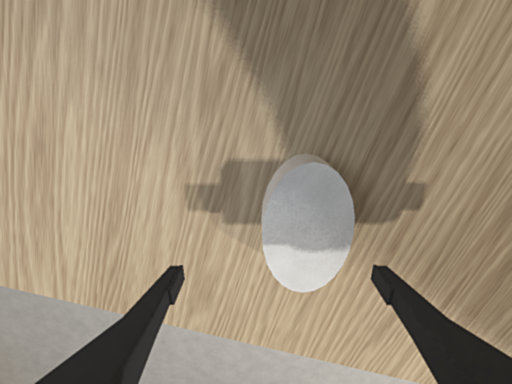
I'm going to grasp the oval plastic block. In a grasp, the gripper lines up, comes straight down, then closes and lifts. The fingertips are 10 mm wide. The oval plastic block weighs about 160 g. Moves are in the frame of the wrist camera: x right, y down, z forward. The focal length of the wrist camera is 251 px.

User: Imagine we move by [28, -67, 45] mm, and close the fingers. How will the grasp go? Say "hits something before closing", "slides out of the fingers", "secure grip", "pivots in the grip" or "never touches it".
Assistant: slides out of the fingers

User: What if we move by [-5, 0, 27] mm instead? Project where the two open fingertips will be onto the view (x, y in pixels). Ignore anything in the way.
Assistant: [187, 259] and [346, 259]

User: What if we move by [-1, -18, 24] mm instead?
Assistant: [192, 234] and [352, 234]

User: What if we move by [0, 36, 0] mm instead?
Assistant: [184, 332] and [371, 333]

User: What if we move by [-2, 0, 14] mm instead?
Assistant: [187, 264] and [357, 264]

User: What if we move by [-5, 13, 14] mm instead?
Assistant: [183, 286] and [354, 286]

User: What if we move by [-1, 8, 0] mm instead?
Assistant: [182, 285] and [369, 285]

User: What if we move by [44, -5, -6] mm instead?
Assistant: [258, 265] and [453, 265]

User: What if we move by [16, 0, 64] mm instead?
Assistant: [224, 247] and [354, 247]
